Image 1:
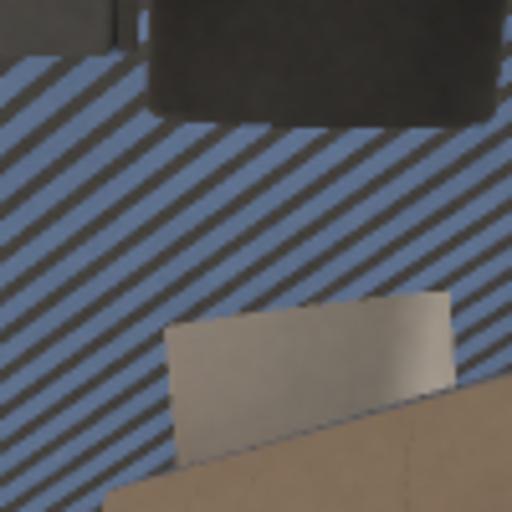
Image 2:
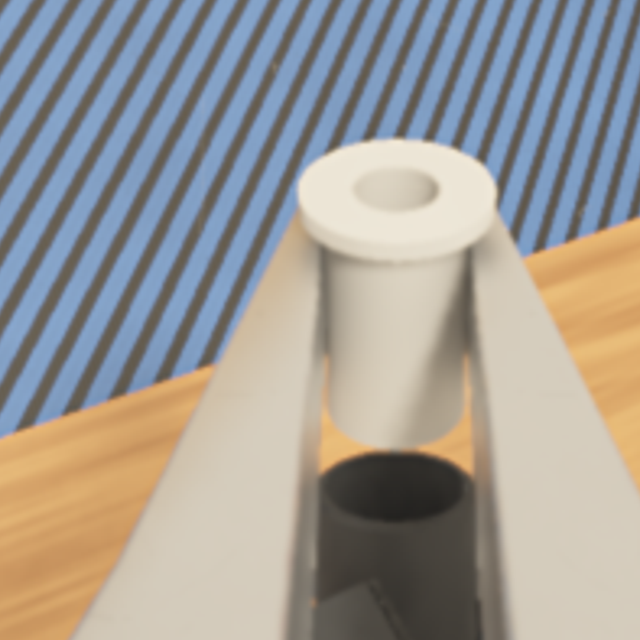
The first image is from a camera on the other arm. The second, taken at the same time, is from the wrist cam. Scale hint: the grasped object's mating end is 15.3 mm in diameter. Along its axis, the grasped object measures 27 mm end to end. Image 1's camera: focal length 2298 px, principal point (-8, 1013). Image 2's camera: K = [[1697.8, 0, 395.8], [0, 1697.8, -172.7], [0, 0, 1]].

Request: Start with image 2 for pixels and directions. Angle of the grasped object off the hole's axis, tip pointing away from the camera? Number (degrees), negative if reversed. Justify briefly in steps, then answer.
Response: If it were straight, the grasped object would be seen about 65° from end-on
It's seen about 53° from end-on
Its back end leans 65 - 53 = 12° closer to the camera, so its tip points farther from the camera
=> +12
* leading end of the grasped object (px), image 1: (305, 310)
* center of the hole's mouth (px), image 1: (318, 118)
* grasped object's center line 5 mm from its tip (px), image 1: (313, 405)
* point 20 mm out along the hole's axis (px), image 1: (292, 502)
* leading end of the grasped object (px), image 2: (396, 402)
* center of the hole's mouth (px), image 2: (395, 486)
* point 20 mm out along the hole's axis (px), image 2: (395, 312)
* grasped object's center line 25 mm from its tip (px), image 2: (396, 203)
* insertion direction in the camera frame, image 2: [0.00, 0.99, 0.11]
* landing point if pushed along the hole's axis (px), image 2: (396, 486)
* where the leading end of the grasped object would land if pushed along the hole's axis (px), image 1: (318, 118)
